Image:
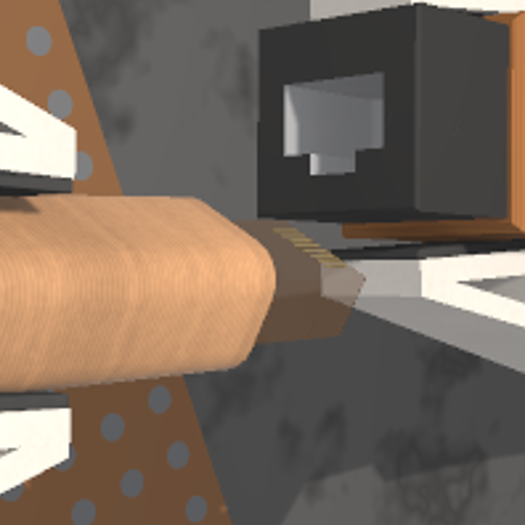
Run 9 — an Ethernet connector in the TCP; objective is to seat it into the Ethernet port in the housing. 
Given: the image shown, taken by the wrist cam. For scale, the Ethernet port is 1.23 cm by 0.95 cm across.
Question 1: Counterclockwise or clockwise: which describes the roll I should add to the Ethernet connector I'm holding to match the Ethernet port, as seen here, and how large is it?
Counterclockwise, 30°.
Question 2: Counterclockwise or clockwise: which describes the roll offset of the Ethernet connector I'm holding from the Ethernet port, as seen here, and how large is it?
Clockwise, 30°.
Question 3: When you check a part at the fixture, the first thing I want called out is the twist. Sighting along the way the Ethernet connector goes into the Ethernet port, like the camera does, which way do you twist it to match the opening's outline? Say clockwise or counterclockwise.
counterclockwise
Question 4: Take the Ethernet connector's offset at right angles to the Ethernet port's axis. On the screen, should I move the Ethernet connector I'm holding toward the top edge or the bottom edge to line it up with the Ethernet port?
top
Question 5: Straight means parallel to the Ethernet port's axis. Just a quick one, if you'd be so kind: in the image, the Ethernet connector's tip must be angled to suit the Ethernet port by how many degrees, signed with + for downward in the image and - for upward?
+2°
